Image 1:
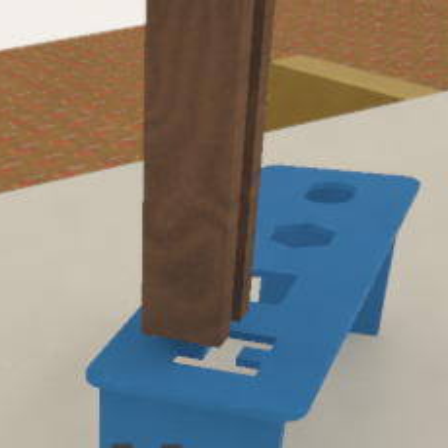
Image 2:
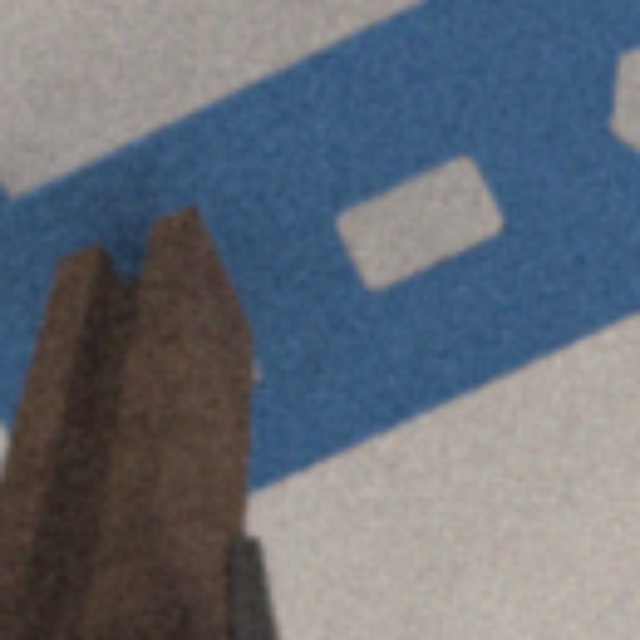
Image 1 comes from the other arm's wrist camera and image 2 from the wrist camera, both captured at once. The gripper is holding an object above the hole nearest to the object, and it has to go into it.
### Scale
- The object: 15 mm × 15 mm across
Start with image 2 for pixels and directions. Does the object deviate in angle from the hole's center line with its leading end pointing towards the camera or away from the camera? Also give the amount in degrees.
1.1 deg towards
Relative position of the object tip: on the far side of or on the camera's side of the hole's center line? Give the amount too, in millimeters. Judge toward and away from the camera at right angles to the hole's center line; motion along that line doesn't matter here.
6.7 mm to the camera's side
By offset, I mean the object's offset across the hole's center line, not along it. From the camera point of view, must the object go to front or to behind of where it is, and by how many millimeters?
To behind, 6.7 mm
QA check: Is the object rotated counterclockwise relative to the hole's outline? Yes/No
No
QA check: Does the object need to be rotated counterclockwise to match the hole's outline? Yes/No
Yes
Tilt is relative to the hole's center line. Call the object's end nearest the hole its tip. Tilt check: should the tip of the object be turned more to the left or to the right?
left
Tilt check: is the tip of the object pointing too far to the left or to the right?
right
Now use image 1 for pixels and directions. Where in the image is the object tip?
(195, 323)
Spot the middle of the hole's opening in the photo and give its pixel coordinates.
(223, 349)
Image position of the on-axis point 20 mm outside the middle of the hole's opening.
(232, 243)
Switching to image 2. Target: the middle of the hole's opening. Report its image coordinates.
(163, 349)
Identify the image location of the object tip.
(157, 295)
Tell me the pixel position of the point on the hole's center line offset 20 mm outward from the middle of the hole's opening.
(163, 416)
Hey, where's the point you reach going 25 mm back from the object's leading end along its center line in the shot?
(143, 382)
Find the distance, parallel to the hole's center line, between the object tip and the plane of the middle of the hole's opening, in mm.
3.0 mm
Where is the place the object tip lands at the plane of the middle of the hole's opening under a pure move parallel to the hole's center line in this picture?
(157, 286)
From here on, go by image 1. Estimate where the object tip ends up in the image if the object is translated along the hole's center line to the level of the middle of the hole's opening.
(194, 338)
